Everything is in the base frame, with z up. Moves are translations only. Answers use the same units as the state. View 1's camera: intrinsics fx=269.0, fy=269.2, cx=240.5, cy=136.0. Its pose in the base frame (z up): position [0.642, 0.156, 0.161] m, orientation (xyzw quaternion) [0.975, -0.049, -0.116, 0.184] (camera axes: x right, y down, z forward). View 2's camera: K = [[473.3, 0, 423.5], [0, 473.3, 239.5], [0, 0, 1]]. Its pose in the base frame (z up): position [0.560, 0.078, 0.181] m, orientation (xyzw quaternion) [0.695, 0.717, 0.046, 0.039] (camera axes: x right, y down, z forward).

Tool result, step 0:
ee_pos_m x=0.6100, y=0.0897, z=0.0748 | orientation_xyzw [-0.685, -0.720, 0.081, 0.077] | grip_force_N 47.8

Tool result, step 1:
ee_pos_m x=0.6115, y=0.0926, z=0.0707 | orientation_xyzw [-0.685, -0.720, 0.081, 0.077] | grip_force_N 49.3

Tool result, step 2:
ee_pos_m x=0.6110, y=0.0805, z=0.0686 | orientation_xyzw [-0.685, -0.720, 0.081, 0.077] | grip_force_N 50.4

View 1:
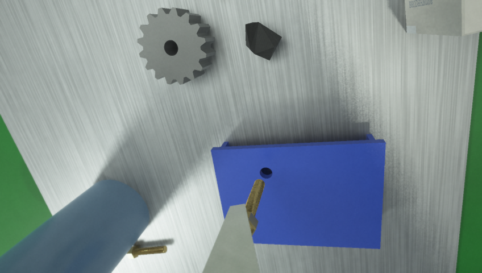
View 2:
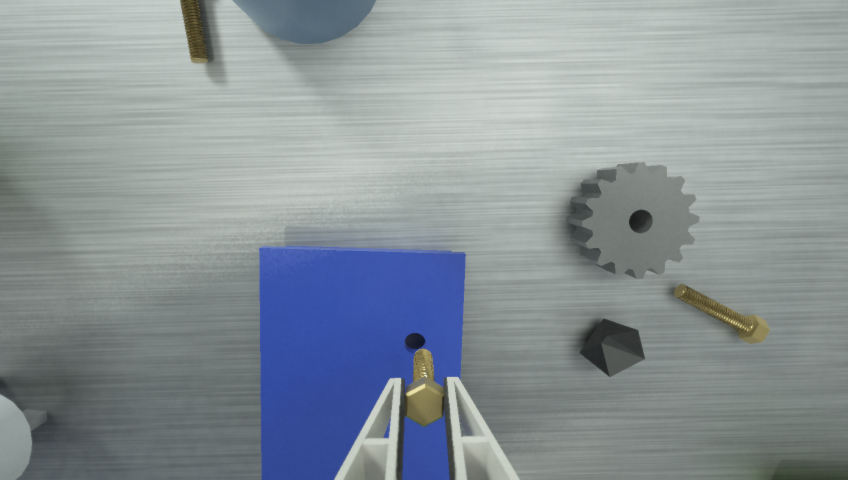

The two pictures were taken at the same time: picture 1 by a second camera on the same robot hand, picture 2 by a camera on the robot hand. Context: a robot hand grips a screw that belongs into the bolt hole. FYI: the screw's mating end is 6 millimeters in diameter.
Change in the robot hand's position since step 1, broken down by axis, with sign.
x=-0.0005, y=-0.0121, z=-0.0021
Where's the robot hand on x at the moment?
0.6110
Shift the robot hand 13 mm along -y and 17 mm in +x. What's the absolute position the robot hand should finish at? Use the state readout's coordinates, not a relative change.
x=0.6280, y=0.0675, z=0.0686
